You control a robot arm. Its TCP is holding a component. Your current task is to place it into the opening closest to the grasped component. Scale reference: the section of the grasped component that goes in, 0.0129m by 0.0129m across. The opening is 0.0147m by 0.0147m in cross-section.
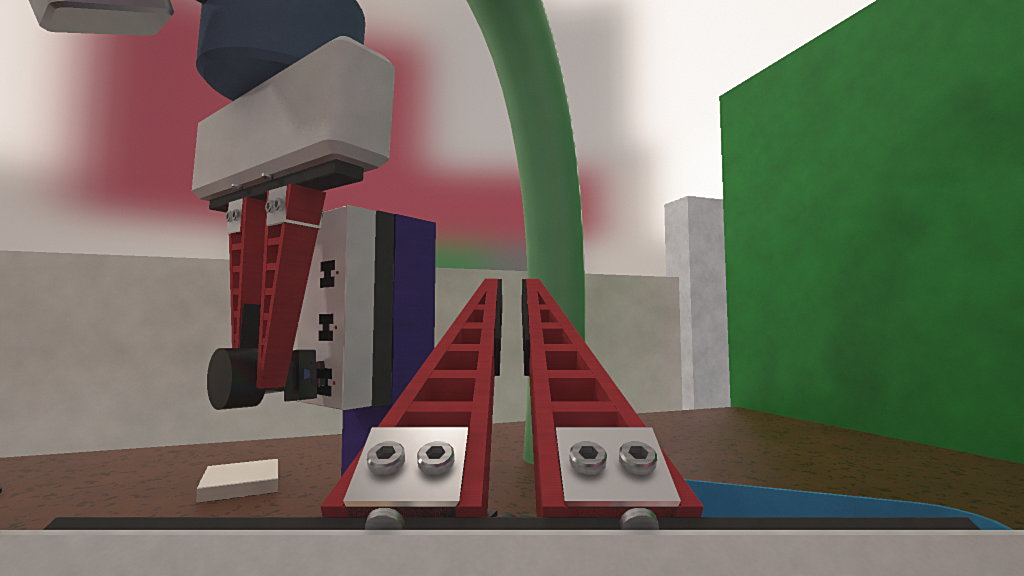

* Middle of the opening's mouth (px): (324, 381)
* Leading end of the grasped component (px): (317, 374)
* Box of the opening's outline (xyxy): [316, 367, 332, 396]
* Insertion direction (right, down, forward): [0.63, 0.06, 0.78]
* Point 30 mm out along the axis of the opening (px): (267, 387)
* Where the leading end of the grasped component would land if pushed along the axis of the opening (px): (321, 374)
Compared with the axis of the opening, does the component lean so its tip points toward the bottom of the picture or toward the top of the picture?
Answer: Down
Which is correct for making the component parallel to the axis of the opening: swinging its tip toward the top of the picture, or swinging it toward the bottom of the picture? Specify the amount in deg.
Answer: Up, 1.9°
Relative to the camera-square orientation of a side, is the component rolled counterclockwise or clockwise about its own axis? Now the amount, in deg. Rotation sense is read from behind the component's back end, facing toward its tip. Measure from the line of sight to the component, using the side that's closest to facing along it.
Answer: Counterclockwise, 4.5°
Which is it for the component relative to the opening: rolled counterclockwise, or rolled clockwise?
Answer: Counterclockwise
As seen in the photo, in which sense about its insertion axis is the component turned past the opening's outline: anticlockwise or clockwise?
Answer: anticlockwise
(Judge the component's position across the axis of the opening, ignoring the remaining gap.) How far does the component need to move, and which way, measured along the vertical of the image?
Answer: 4.1 mm toward the bottom
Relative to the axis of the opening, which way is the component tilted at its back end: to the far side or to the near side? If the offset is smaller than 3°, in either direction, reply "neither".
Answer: Near side
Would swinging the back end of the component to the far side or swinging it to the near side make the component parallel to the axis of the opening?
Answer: Far side
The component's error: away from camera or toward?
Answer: Away from the camera.
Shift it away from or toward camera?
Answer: Toward
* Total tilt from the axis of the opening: 8.8°
